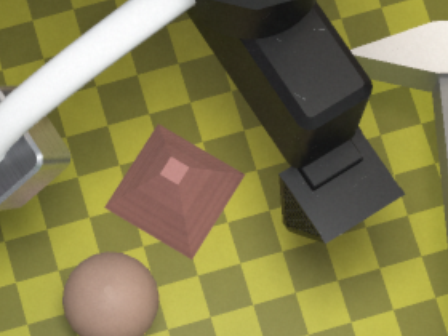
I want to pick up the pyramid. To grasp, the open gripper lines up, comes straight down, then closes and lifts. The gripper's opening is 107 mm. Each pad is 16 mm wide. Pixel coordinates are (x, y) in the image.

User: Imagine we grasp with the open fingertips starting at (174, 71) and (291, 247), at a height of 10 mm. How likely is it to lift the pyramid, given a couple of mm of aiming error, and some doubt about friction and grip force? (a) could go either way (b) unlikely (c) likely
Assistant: b
